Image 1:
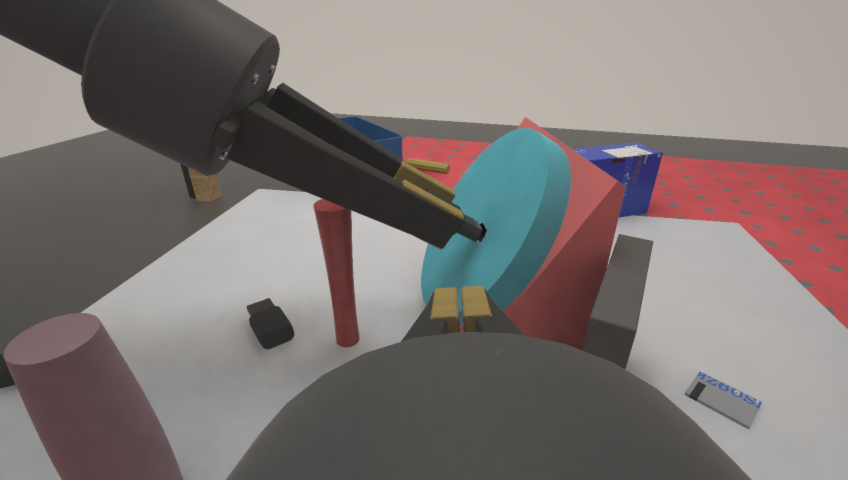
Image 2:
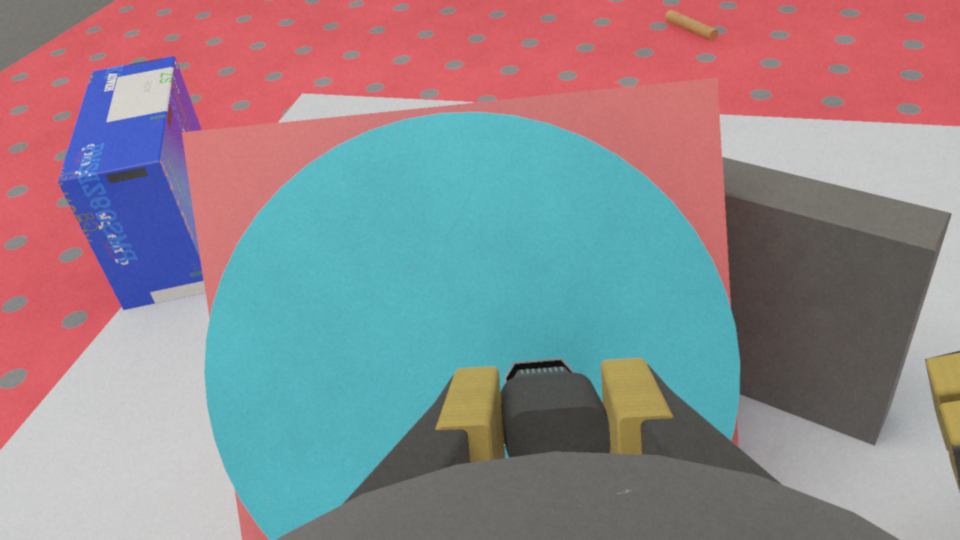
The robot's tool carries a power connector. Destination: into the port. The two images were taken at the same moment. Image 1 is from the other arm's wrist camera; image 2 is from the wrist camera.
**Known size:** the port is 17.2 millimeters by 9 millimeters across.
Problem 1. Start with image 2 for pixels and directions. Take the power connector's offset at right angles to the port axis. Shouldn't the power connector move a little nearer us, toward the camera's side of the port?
Yes
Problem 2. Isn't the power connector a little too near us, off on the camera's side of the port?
No
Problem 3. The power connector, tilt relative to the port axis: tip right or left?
left
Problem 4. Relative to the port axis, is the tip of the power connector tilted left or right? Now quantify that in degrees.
2.8° left
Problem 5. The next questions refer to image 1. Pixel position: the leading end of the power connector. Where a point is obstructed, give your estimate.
[476, 230]
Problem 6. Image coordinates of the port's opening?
[480, 231]
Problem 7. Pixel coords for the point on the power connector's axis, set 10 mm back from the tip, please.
[463, 224]
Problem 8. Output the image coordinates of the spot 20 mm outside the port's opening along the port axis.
[455, 218]
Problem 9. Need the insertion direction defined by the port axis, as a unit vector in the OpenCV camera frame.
[0.85, 0.42, 0.33]
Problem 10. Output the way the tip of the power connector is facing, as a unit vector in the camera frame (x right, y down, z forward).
[0.84, 0.40, 0.37]
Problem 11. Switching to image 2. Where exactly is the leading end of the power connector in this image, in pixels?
[542, 384]
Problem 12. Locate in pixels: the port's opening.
[539, 378]
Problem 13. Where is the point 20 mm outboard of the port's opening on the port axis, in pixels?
[542, 401]
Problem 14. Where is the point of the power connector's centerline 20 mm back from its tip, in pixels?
[549, 408]
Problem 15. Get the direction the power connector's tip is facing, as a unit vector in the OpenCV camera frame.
[-0.01, -0.14, 0.99]
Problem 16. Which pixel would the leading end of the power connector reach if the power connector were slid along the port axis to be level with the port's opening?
[541, 380]
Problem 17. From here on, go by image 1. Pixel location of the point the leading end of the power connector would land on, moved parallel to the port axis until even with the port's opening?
[480, 232]
